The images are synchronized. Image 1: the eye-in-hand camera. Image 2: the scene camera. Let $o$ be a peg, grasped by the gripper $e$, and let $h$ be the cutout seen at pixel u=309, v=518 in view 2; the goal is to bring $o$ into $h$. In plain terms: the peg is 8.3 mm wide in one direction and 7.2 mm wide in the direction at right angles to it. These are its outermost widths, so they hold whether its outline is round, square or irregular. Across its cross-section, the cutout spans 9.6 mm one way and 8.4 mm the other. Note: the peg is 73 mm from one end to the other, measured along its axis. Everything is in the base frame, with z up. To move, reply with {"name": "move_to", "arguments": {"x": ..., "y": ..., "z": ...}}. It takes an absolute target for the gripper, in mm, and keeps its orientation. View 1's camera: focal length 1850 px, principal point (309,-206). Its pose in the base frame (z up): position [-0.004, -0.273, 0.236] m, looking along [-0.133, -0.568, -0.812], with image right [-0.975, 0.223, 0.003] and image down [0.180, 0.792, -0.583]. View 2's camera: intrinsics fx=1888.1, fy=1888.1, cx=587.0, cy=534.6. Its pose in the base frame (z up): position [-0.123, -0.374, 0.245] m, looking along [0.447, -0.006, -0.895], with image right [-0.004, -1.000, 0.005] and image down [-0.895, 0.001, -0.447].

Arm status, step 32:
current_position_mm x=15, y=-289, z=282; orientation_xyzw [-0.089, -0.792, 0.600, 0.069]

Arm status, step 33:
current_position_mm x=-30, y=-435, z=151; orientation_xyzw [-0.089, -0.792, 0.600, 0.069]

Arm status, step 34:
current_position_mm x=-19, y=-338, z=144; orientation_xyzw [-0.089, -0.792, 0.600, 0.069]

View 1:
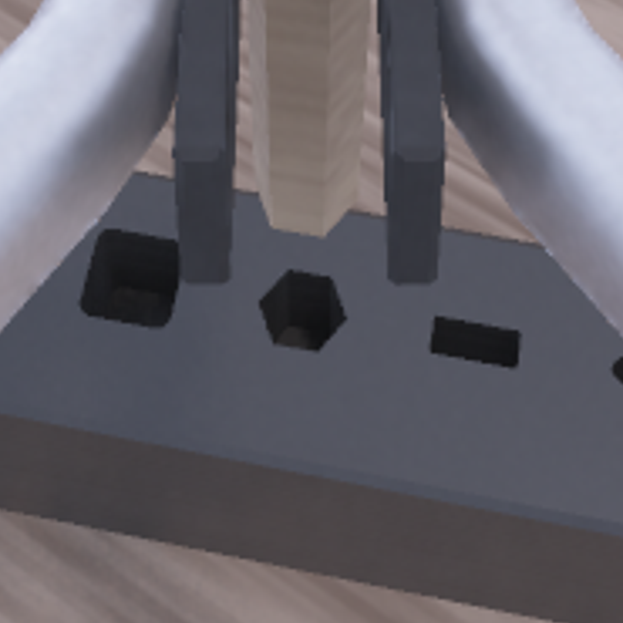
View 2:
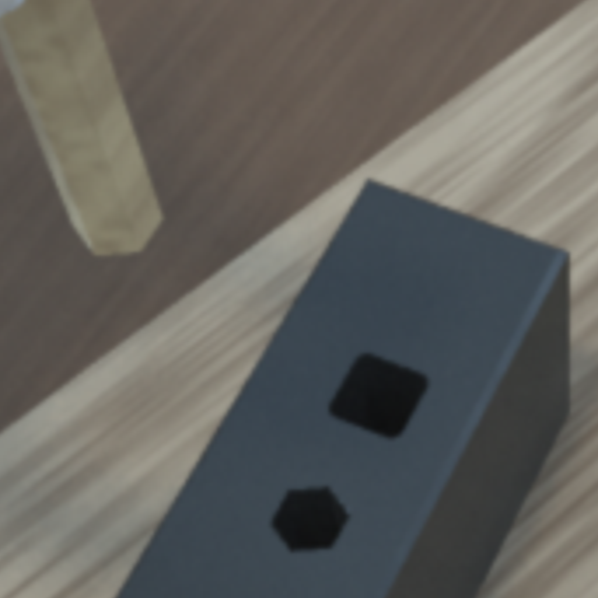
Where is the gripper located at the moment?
x=-19, y=-338, z=144

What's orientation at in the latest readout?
[-0.089, -0.792, 0.600, 0.069]

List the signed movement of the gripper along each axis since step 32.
x=-34, y=-49, z=-138

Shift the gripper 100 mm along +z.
{"name": "move_to", "arguments": {"x": -19, "y": -338, "z": 244}}
